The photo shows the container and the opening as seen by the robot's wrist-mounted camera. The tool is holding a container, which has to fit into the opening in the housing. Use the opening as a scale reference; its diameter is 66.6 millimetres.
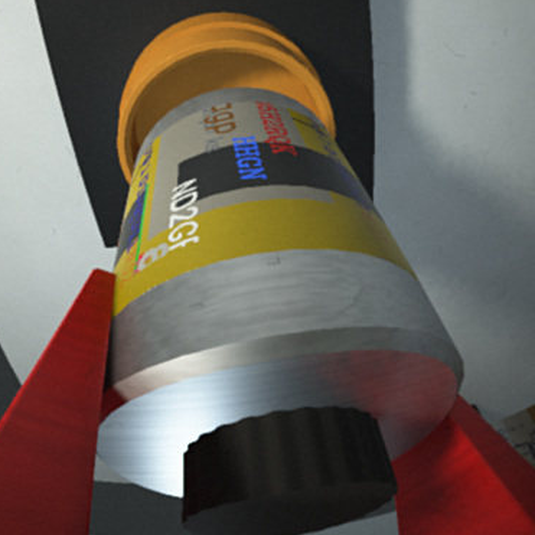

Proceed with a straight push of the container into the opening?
Yes. It's lined up and straight, so push it straight in.
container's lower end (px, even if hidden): (237, 180)
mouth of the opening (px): (228, 148)
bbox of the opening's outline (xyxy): [130, 53, 323, 225]
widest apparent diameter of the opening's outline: 194 px
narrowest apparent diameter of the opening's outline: 170 px
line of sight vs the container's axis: 33°
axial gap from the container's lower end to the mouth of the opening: 24.1 mm
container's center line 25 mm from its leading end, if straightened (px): (246, 233)
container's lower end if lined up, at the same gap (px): (234, 186)
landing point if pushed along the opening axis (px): (230, 142)
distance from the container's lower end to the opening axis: 2.3 mm
